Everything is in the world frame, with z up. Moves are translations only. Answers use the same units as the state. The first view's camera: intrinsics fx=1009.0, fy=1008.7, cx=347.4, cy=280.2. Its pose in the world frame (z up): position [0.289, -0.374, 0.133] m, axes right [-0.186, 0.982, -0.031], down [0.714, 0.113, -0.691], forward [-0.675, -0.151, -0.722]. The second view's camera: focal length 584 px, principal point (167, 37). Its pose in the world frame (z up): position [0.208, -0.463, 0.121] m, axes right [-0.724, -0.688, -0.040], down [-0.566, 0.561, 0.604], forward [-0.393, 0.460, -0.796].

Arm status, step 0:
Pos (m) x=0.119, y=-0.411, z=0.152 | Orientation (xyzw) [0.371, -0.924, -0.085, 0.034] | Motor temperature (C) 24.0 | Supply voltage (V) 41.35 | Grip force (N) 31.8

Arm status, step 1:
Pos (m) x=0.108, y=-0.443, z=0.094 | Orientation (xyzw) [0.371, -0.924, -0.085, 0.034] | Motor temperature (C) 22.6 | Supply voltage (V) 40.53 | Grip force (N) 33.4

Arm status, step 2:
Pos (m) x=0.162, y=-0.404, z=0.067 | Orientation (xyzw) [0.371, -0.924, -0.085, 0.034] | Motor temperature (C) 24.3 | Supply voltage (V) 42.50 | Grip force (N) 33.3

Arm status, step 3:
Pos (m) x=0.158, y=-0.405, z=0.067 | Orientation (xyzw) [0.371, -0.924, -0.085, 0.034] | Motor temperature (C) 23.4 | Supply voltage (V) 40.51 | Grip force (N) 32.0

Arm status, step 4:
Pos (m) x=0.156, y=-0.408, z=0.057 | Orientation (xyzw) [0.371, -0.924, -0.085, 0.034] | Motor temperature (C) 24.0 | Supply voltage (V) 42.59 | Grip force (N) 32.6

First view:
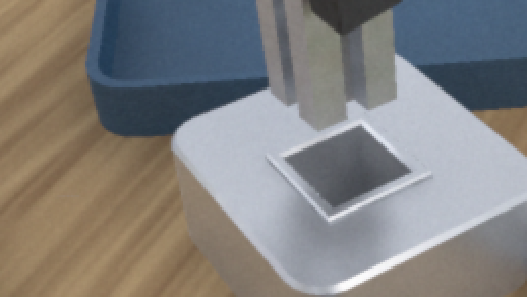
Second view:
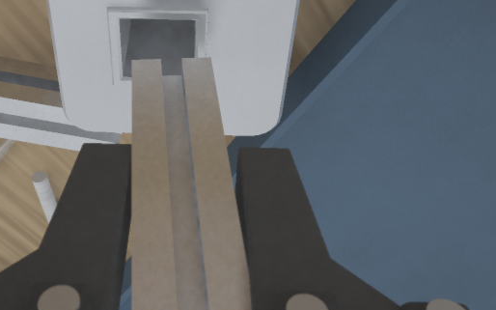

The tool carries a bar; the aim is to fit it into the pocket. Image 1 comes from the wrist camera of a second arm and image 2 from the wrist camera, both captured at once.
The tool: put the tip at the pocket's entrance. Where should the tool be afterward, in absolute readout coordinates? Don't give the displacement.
x=0.158, y=-0.406, z=0.045
